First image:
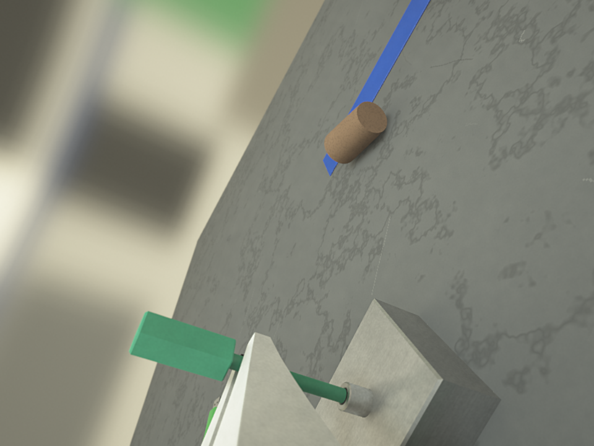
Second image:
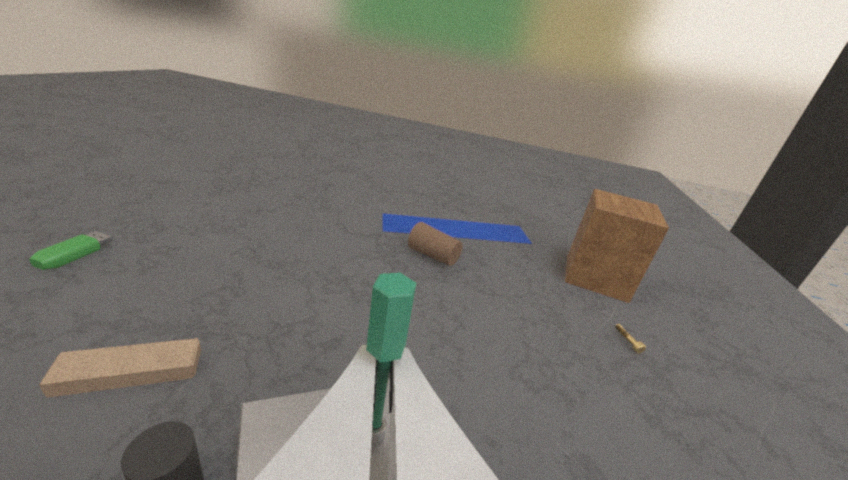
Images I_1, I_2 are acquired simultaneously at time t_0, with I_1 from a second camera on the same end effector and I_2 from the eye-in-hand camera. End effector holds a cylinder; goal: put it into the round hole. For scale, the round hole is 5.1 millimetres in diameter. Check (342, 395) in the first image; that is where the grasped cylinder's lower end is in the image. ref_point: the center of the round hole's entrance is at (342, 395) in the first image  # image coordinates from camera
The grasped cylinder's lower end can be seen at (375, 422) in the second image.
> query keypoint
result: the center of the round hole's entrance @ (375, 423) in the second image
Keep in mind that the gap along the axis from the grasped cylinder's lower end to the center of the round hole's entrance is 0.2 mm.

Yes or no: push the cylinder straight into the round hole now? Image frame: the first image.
Yes. It's lined up and straight, so guide it straight in.
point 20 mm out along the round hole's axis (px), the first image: (286, 378)
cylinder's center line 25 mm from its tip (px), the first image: (271, 373)
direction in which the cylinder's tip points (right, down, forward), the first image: [0.89, 0.38, 0.27]
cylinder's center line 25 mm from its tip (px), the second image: (382, 377)
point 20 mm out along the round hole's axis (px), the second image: (380, 387)
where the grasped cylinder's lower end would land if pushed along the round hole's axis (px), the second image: (375, 423)
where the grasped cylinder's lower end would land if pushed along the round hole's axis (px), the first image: (343, 395)

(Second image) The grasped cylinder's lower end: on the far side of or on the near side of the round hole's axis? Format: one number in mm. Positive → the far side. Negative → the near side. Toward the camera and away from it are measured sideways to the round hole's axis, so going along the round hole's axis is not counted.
-0.1
